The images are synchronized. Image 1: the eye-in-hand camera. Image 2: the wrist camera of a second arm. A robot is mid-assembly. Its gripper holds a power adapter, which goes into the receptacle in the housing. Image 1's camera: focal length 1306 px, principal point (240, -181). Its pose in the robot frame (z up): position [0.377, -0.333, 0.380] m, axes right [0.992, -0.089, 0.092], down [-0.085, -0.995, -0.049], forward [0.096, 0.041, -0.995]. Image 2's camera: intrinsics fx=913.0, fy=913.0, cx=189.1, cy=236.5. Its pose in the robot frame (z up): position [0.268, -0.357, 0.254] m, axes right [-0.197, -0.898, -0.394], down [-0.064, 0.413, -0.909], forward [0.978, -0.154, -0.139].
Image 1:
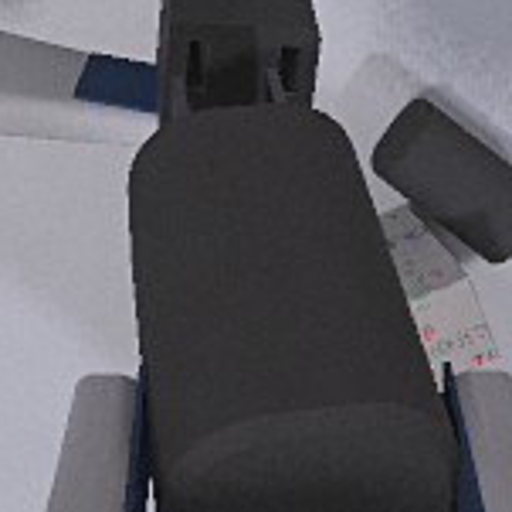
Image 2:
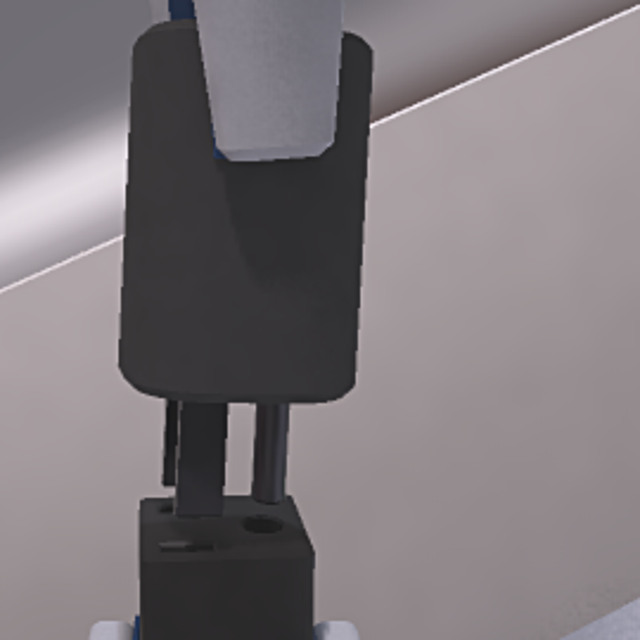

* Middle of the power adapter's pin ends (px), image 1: (224, 122)
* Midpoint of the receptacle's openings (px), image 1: (238, 100)
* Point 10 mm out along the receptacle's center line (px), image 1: (243, 142)
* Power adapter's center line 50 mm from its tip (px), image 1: (288, 425)
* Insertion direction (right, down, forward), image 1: [-0.07, -0.34, 0.94]
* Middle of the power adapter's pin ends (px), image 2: (226, 500)
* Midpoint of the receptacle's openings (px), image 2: (221, 525)
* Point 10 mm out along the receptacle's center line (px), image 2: (221, 457)
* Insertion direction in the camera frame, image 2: [0.01, 0.99, 0.12]
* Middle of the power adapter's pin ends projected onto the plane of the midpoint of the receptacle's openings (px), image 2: (226, 531)
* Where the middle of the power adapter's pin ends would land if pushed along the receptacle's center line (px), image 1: (222, 103)

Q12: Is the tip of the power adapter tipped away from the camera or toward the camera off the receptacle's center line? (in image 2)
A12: Toward

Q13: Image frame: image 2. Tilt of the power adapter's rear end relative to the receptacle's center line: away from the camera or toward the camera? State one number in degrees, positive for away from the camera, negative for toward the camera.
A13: 5

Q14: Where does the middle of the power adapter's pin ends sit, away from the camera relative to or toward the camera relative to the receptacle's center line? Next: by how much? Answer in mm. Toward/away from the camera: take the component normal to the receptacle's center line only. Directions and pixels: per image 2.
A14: Toward, 2 mm

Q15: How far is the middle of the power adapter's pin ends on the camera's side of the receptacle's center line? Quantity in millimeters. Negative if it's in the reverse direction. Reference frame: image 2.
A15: 2

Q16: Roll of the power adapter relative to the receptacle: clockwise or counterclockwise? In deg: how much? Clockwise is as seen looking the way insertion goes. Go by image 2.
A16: Counterclockwise, 6°
